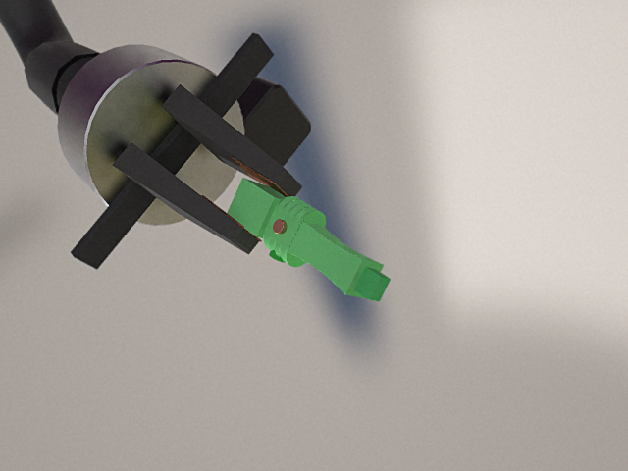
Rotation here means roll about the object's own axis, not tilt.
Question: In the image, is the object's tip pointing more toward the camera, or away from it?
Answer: Toward

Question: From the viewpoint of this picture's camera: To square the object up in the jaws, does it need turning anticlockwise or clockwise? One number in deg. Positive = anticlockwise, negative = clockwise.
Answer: -18

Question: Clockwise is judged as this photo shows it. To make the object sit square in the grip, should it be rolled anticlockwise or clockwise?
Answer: Clockwise

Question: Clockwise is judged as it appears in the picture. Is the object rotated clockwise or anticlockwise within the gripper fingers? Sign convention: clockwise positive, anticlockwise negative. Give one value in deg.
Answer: -18

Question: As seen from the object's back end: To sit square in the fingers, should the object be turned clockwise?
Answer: No
